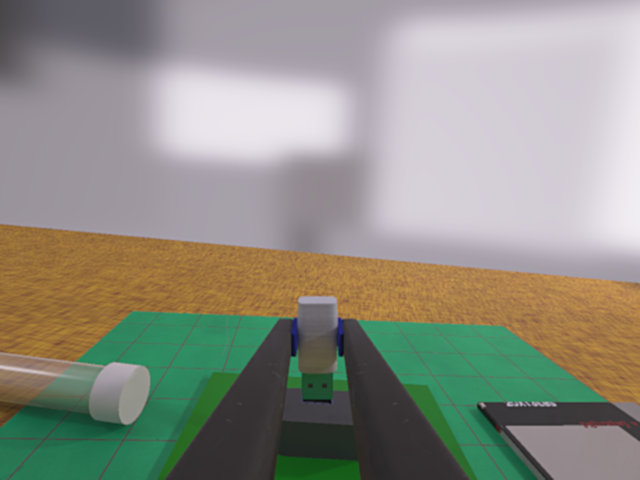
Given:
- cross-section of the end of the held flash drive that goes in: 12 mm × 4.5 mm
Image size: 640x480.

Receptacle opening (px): (317, 399)
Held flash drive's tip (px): (317, 396)
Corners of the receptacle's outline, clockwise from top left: (302, 395), (331, 397), (331, 404), (302, 402)
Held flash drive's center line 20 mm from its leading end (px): (317, 347)
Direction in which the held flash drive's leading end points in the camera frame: [0.00, 0.99, 0.15]
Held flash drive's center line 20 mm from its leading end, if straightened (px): (321, 348)
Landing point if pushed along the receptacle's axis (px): (315, 418)
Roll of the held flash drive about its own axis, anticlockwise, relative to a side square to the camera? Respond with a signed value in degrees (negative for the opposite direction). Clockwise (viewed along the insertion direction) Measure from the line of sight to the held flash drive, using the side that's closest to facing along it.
0.0
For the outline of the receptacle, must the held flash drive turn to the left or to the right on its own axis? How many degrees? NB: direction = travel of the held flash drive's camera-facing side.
0.3° right
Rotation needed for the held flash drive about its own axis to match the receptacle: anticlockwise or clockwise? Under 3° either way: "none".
none
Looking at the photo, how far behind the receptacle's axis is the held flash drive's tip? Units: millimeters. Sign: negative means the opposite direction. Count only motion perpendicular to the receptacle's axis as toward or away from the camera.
-12.8
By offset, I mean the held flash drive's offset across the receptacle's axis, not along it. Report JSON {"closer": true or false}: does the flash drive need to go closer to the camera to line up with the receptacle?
{"closer": false}
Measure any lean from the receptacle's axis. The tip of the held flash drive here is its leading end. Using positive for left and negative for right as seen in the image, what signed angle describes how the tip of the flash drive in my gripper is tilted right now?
-4.0°
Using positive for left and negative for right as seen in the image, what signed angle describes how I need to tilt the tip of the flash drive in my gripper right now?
4.0°
